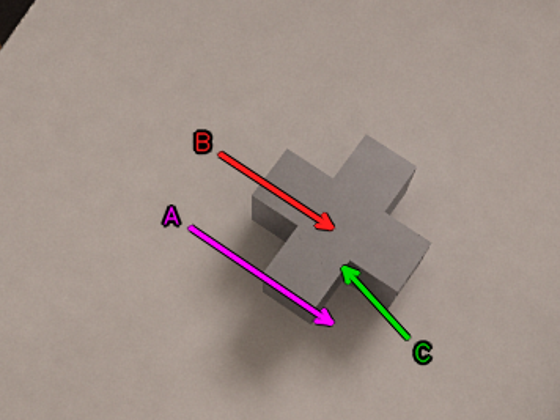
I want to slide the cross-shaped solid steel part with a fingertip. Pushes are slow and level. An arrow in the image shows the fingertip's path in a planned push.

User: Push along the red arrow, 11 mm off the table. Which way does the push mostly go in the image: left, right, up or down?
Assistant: right

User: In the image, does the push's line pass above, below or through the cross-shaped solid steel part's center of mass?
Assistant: Through it

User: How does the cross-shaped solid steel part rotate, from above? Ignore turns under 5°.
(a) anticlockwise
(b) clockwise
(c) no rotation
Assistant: c
